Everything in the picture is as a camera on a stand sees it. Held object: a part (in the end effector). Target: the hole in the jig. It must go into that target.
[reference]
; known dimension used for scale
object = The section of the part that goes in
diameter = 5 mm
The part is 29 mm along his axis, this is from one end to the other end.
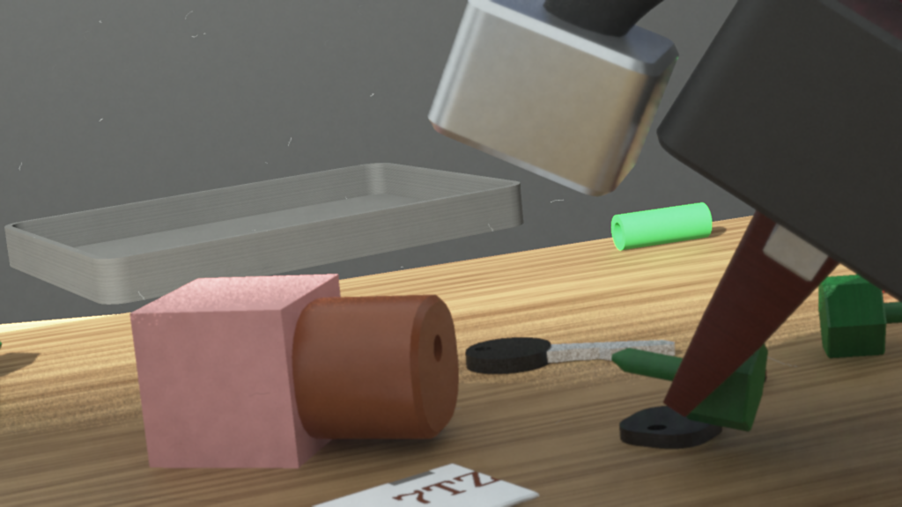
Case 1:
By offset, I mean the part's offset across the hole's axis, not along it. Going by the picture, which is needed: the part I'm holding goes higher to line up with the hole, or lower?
higher
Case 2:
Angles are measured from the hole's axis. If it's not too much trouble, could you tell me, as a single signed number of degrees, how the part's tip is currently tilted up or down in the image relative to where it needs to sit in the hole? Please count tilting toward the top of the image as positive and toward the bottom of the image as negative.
+12°
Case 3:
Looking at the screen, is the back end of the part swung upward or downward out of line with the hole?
downward
